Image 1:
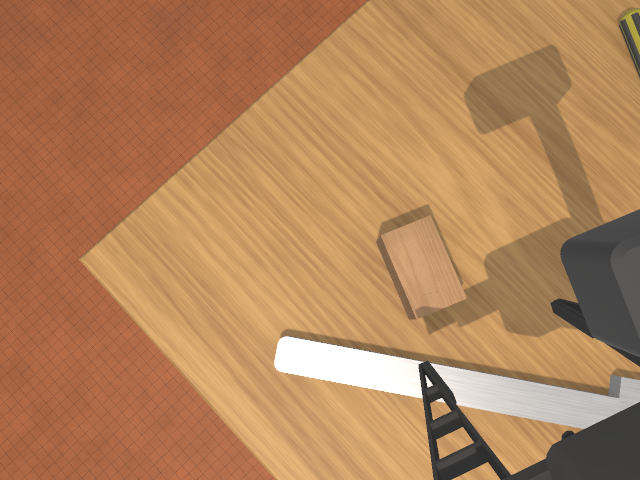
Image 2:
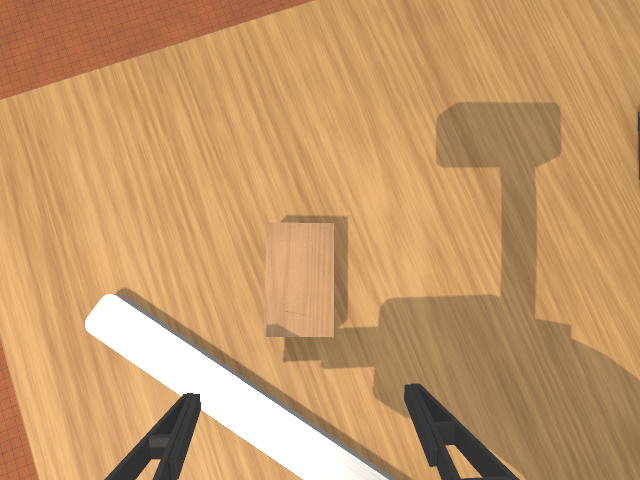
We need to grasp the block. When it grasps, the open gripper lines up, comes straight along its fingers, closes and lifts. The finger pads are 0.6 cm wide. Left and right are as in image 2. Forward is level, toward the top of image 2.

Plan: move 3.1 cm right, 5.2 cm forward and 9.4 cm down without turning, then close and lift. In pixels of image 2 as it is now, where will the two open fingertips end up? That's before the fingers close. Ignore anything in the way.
[293, 278] and [417, 274]

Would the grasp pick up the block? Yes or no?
No

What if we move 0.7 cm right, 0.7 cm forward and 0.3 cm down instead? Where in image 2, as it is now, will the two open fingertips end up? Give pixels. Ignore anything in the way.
[222, 379] and [419, 371]

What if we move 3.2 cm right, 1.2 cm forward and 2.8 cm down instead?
[294, 359] and [464, 352]
